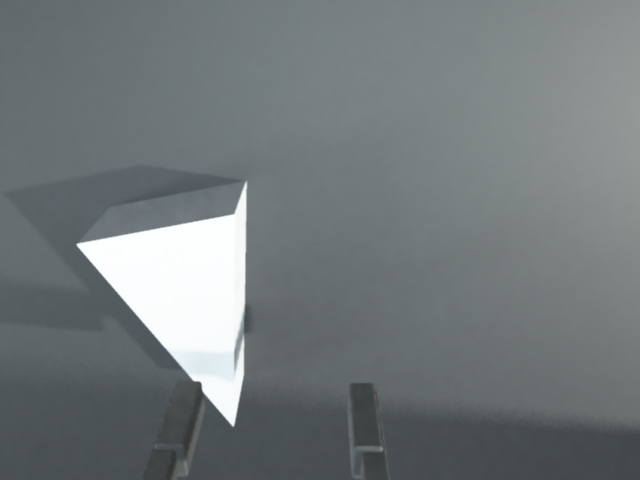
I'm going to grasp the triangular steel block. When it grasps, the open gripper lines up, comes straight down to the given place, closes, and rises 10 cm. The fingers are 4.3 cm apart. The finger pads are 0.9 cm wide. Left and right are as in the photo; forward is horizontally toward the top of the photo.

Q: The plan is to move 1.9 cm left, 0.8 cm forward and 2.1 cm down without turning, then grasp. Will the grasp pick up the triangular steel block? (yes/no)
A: yes

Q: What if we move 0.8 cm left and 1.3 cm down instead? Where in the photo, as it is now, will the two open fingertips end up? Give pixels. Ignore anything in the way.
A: (188, 364) and (322, 366)

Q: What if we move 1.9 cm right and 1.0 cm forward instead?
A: (267, 369) and (416, 371)
